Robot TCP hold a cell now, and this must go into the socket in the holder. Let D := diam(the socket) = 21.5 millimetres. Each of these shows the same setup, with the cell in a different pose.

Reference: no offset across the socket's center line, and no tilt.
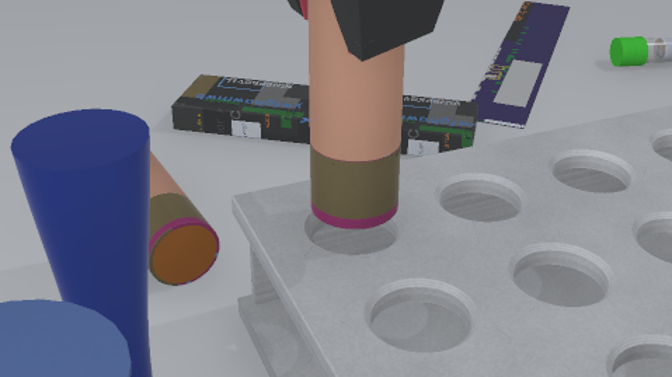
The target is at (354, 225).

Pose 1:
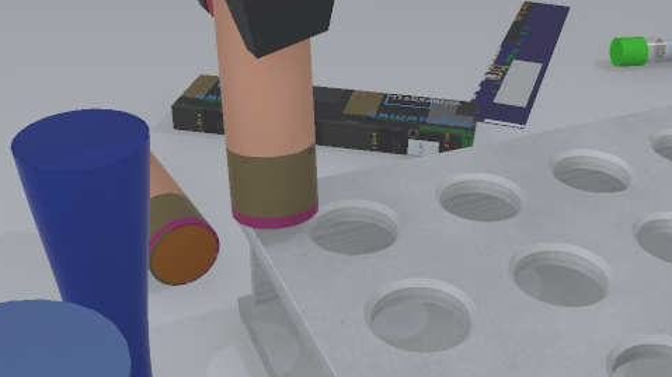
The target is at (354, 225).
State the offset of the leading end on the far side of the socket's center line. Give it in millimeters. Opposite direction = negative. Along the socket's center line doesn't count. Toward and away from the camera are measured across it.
3.1
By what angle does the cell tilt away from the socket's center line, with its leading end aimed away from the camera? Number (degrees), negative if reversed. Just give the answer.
-8
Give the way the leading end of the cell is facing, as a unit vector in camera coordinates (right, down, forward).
[0.01, 0.94, 0.35]

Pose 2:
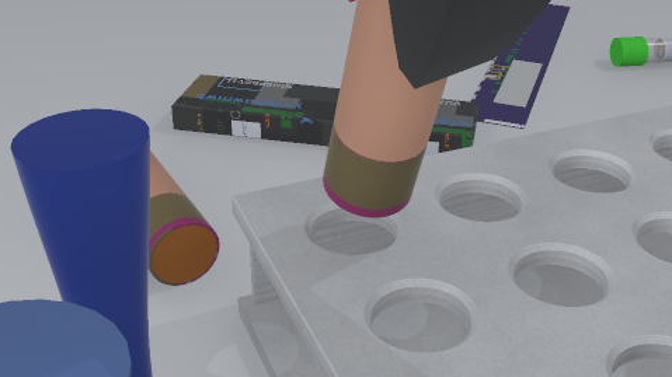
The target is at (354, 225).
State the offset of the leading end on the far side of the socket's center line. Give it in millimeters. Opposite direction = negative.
-4.8
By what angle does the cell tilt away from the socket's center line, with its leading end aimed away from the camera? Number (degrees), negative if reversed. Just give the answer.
16
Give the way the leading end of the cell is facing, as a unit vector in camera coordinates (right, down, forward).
[-0.19, 0.71, 0.67]

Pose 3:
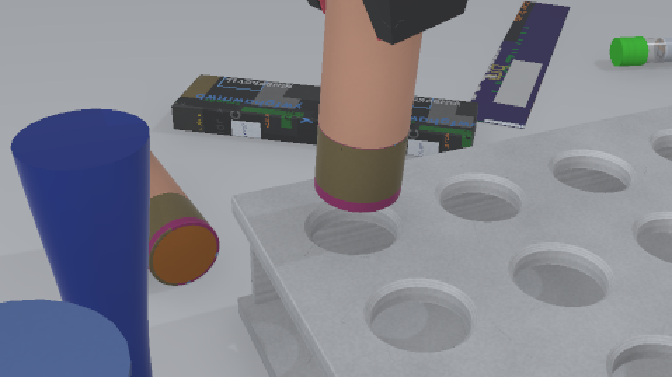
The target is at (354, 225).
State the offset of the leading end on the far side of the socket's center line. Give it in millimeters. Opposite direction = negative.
2.6
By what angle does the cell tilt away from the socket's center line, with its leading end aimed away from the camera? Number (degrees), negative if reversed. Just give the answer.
6
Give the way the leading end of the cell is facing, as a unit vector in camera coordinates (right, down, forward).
[-0.11, 0.83, 0.55]

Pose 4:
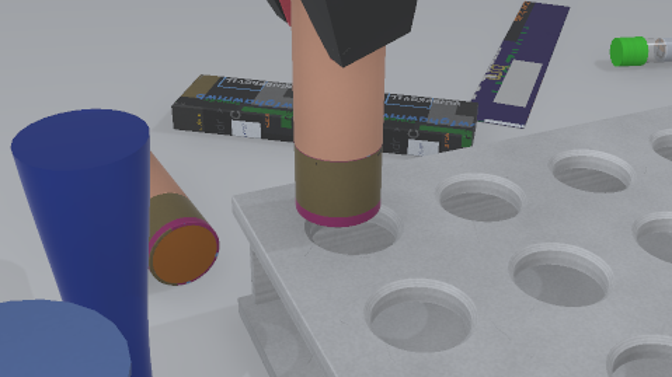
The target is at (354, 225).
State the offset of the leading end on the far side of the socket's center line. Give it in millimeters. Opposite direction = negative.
4.8
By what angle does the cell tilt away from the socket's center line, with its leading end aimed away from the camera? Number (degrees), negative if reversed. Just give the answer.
0
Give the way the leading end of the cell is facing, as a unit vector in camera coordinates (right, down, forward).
[-0.04, 0.88, 0.47]

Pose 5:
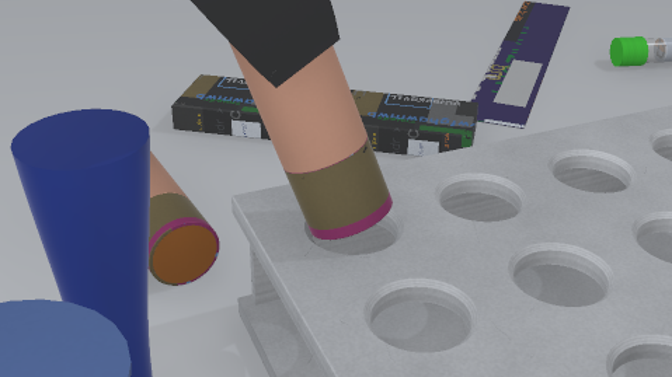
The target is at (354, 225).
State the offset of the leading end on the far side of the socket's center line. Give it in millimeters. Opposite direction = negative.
-1.7
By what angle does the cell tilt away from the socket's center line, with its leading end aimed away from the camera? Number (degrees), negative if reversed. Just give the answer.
-7
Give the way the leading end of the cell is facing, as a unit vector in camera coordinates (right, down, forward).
[0.32, 0.88, 0.36]

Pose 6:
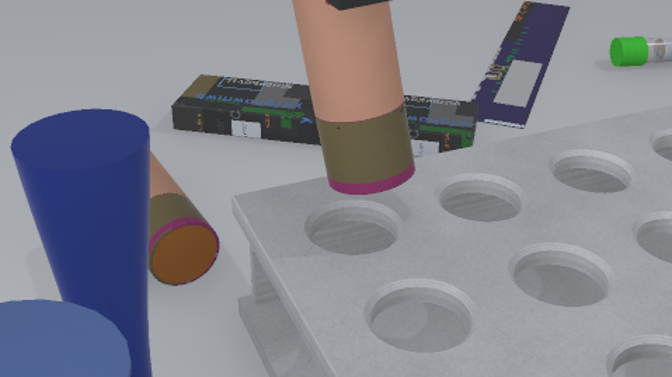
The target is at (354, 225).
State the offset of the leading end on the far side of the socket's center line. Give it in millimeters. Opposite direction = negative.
2.0
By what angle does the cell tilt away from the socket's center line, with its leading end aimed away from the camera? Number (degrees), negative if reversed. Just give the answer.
-6
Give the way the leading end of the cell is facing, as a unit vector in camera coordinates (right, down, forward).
[0.15, 0.92, 0.37]

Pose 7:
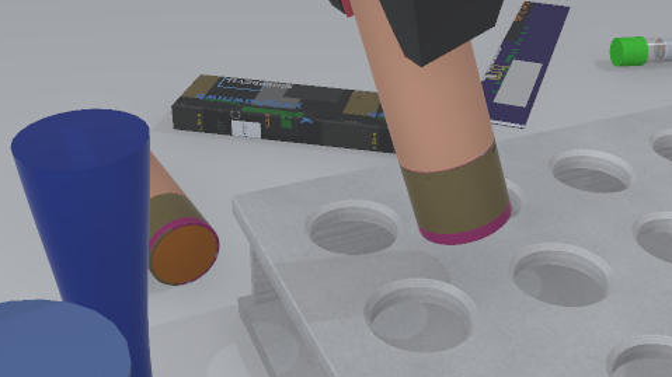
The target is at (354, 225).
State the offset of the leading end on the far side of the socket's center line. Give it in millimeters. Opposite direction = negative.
-15.2
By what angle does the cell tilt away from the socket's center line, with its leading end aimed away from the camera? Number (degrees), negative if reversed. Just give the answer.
-2
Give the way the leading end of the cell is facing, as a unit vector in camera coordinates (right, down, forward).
[0.26, 0.87, 0.41]
